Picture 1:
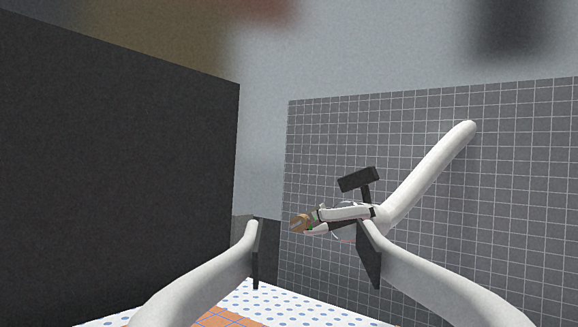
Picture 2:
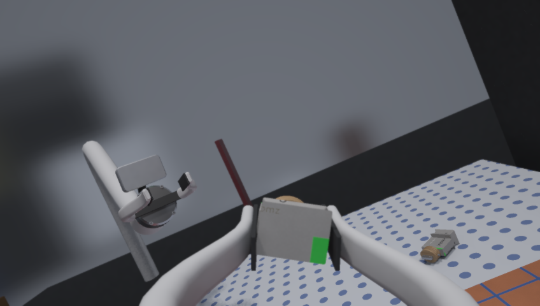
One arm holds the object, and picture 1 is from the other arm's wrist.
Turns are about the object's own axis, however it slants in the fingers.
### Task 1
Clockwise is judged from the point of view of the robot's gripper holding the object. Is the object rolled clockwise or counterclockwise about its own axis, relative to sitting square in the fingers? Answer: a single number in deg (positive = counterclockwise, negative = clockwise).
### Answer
-8
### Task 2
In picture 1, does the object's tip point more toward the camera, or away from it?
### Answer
toward
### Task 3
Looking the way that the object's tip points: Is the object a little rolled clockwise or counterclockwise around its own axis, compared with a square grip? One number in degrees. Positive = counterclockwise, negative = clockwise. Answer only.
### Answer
-8
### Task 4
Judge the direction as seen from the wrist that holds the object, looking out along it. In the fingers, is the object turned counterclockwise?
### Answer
no
